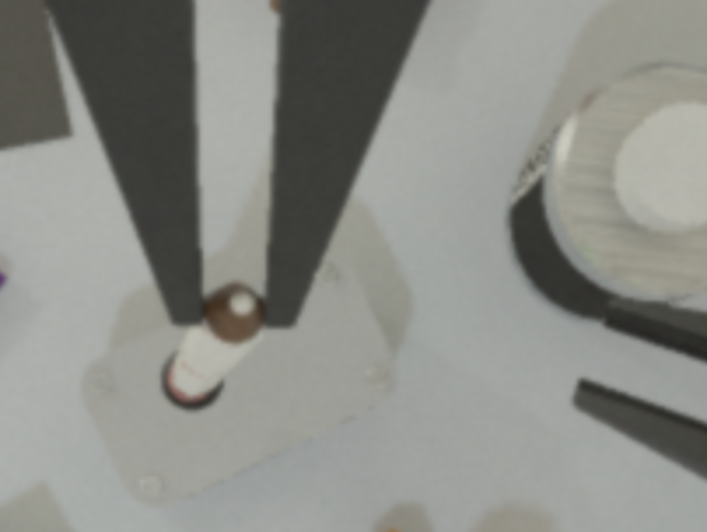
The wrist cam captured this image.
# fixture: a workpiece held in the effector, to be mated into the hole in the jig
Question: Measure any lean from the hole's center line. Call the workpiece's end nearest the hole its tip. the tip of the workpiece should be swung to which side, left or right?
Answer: right
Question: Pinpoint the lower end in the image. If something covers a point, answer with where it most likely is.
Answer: (190, 379)
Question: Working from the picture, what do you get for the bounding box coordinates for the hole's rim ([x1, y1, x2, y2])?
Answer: [160, 347, 224, 411]
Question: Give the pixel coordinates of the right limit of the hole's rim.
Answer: (224, 379)
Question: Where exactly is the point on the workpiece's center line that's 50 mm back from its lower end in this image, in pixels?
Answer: (204, 358)
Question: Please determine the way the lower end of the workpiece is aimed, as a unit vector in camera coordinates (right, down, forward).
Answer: [-0.13, 0.00, 0.99]
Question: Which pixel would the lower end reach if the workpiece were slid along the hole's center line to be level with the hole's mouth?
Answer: (191, 383)
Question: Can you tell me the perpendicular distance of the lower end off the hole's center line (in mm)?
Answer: 1.1 mm
